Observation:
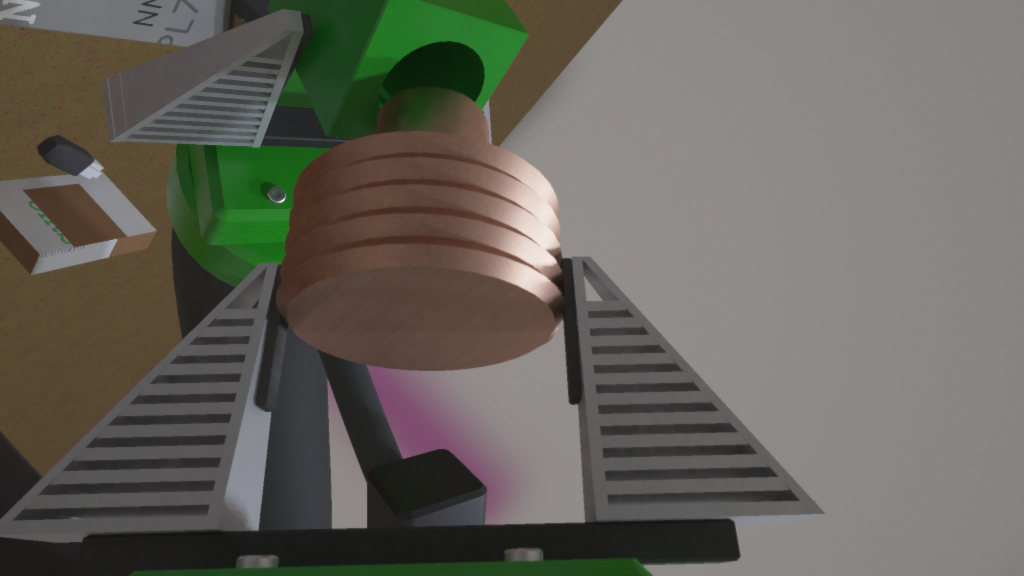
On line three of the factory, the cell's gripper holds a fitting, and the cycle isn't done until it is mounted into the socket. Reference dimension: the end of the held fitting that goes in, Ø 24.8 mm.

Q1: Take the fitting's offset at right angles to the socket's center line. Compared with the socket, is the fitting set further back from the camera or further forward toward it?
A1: Further back

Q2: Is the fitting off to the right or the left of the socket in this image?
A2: The left

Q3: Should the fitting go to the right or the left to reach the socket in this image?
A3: The right

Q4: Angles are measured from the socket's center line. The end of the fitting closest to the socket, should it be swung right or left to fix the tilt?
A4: It should be swung left.
